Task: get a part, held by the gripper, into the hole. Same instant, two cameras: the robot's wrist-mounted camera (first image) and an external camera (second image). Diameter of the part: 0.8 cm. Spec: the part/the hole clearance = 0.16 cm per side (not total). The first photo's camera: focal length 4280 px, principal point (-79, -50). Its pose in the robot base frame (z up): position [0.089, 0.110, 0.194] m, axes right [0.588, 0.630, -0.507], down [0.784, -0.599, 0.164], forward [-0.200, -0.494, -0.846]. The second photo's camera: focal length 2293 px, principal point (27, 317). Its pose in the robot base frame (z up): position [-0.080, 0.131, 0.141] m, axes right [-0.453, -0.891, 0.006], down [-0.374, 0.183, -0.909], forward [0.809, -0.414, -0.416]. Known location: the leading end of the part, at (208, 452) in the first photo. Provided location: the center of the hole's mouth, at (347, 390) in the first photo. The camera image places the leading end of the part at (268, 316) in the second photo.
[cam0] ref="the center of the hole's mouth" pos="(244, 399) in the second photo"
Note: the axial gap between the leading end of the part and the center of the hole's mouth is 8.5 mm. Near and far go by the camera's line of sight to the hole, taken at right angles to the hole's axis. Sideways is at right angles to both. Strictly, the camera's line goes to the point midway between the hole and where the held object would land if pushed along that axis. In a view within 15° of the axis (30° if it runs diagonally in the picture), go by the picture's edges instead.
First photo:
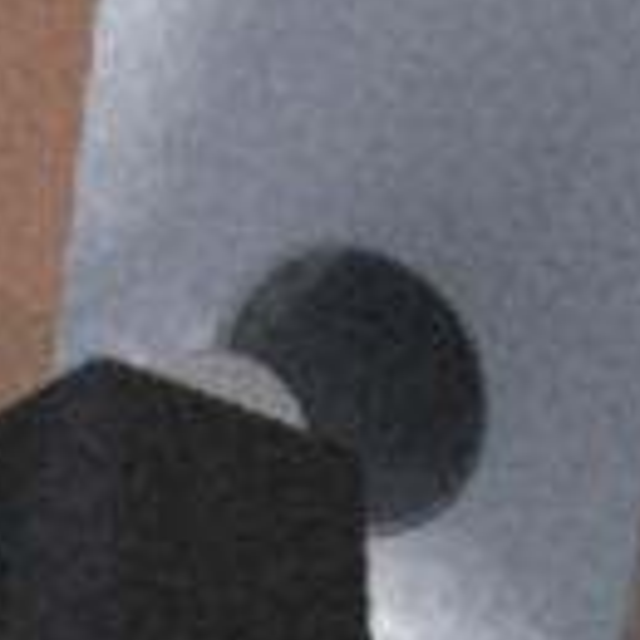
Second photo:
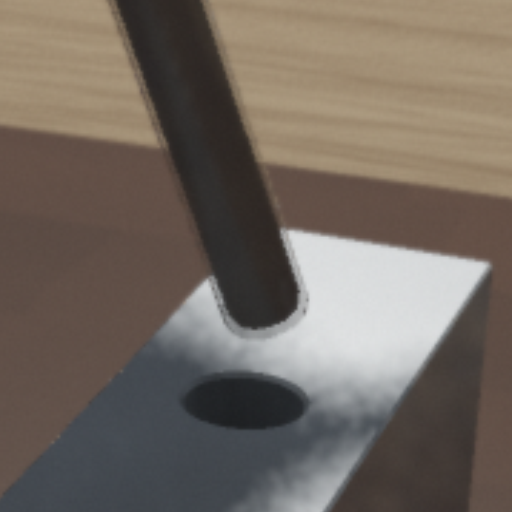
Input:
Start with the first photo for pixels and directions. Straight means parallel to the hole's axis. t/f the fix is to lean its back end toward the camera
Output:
false
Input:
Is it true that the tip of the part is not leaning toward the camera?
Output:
Yes
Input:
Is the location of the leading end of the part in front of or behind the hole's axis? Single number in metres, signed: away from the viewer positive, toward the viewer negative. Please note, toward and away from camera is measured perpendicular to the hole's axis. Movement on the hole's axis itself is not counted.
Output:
0.0017
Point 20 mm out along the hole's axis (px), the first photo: (107, 532)
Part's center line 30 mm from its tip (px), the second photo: (169, 31)
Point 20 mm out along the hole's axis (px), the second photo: (254, 198)
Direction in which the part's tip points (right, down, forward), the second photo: [0.33, 0.80, 0.50]
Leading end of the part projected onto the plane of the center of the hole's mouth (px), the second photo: (264, 399)
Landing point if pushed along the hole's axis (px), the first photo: (306, 395)
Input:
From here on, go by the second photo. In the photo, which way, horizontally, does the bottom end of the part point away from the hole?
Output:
Right
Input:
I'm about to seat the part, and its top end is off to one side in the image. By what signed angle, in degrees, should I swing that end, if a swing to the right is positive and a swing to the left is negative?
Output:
19°
